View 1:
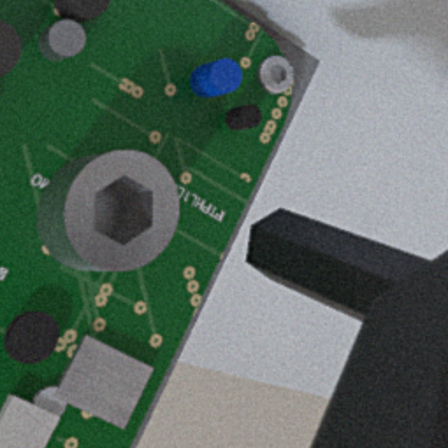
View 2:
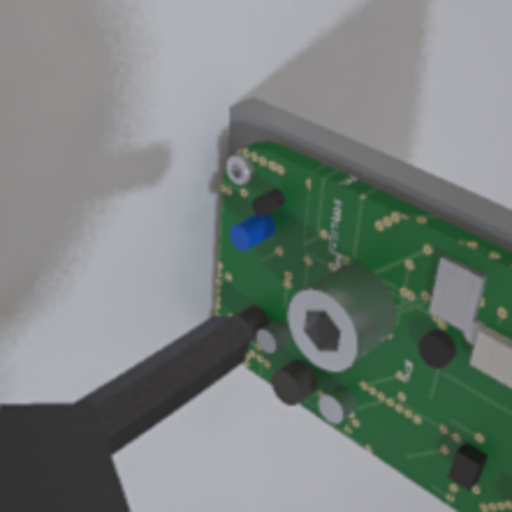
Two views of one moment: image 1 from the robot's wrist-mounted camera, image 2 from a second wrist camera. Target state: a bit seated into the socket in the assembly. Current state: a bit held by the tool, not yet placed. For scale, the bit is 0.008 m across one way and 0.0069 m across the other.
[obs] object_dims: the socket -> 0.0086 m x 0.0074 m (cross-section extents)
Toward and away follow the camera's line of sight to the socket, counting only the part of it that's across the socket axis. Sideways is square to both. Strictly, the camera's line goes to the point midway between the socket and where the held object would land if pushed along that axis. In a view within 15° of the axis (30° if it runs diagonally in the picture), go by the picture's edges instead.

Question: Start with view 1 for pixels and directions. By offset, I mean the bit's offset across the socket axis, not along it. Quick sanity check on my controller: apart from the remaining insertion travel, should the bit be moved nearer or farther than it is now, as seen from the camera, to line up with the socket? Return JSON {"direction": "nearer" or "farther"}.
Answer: {"direction": "nearer"}

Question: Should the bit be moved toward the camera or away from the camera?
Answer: toward the camera

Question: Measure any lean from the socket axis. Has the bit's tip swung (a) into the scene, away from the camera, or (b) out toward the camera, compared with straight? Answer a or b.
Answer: b

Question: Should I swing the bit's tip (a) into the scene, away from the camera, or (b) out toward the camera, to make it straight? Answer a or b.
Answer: a

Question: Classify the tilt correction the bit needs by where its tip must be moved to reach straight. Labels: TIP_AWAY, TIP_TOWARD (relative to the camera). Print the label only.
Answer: TIP_AWAY

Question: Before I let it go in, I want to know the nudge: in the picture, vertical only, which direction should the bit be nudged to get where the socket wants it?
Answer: Up

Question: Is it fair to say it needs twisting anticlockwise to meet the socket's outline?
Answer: Yes

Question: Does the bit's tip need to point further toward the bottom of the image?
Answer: Yes
